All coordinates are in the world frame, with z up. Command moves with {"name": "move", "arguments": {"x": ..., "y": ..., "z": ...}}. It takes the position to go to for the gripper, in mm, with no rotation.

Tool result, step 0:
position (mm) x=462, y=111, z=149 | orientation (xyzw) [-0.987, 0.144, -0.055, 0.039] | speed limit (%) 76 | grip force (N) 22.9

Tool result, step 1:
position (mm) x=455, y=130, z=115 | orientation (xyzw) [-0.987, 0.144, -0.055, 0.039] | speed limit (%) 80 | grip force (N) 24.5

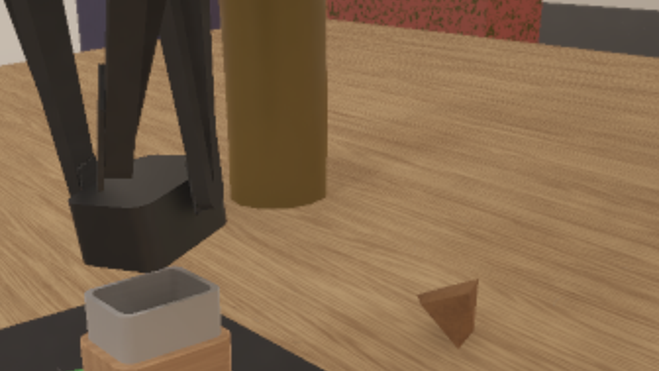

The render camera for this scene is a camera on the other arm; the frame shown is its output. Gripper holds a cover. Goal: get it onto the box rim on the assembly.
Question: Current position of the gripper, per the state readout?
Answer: x=455, y=130, z=115
